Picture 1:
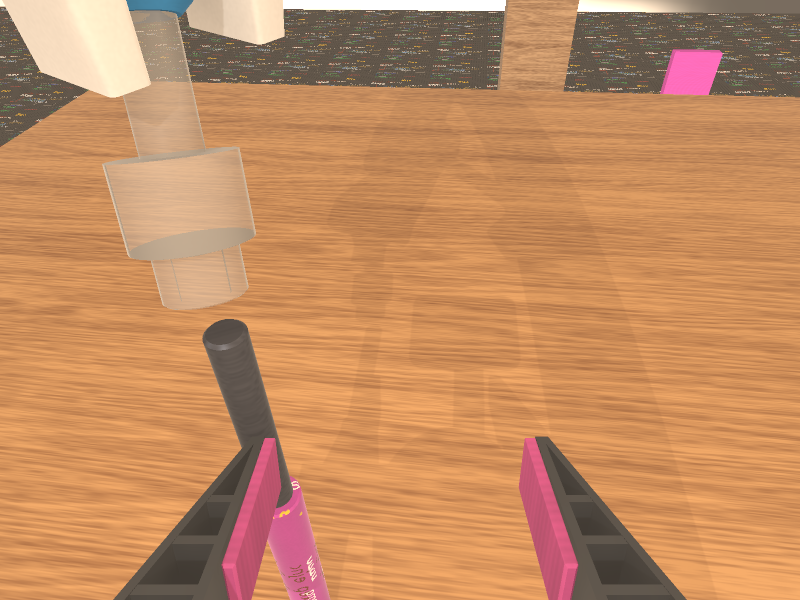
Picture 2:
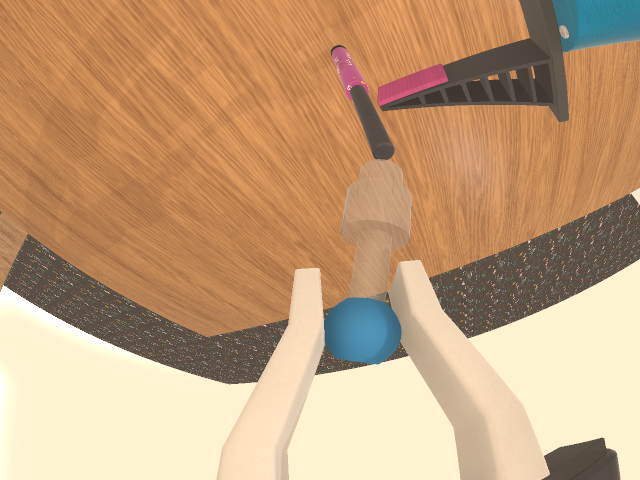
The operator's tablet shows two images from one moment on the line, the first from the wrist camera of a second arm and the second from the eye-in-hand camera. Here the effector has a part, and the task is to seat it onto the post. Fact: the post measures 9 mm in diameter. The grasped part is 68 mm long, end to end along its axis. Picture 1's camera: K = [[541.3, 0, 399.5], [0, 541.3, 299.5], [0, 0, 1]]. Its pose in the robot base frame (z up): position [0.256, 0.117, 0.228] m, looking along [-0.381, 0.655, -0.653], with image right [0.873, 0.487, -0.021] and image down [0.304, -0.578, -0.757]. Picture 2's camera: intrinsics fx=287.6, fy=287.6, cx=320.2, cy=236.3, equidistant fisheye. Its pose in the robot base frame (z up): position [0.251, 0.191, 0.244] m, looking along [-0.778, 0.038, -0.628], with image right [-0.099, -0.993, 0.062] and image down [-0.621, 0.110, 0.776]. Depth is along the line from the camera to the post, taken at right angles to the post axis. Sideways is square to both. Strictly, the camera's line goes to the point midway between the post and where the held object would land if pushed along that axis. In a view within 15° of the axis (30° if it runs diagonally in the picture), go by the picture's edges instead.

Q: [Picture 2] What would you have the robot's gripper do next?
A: Swing the part's back end 19.1 deg to the right and 8.5 deg toward the viewer, pivoting on its leading end. Shift the part 3.6 mm to the right and 3.9 mm toward the viewer. Then slide it straight on.
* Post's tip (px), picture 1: (224, 331)
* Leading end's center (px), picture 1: (206, 295)
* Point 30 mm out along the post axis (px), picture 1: (182, 200)
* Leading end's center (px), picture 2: (381, 172)
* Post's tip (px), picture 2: (383, 152)
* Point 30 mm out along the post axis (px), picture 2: (404, 207)
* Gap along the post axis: 6.1 mm
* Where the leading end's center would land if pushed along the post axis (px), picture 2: (378, 163)
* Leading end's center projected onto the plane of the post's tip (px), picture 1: (213, 317)

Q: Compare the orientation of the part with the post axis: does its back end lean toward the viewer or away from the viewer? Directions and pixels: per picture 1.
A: Away

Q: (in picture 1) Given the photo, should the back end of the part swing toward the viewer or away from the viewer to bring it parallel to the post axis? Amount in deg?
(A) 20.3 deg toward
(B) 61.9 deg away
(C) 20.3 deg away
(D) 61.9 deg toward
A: A
